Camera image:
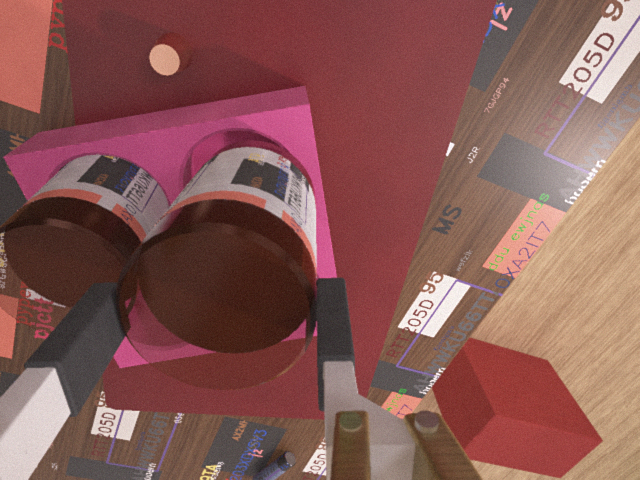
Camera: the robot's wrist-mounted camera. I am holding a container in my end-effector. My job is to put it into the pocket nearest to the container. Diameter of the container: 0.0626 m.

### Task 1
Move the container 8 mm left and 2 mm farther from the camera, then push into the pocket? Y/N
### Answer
No. Tilt the container's rear end 5° right and 5° farther from the camera, pivoting on its leading end. Then make that move, and slide it straight in.

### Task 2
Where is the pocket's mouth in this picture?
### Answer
(241, 188)

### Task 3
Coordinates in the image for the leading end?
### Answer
(255, 199)

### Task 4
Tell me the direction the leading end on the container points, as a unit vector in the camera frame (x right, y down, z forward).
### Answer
[-0.01, -0.43, 0.90]

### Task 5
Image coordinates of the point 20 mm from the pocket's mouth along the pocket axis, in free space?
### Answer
(238, 204)

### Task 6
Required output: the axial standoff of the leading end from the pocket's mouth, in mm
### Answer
15 mm
